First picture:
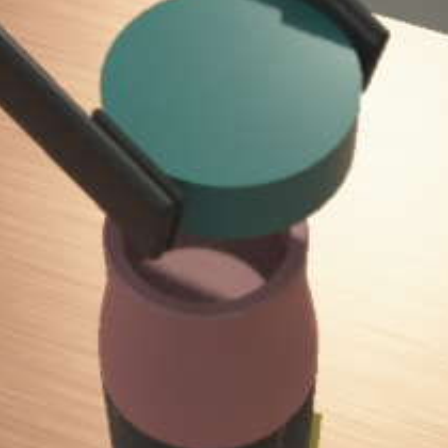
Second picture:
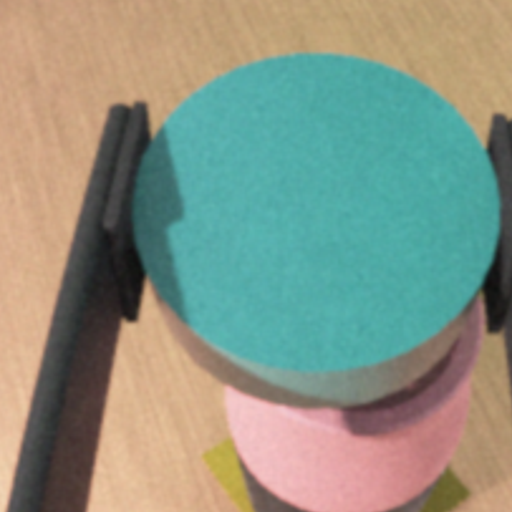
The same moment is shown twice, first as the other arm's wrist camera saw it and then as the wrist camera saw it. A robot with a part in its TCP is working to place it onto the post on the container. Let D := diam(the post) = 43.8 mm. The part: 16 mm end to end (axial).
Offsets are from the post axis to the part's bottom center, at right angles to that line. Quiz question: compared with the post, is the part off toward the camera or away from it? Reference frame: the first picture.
Away from it
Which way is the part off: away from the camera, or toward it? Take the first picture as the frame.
away
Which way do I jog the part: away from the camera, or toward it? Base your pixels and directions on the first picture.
toward
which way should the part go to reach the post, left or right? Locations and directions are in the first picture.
left
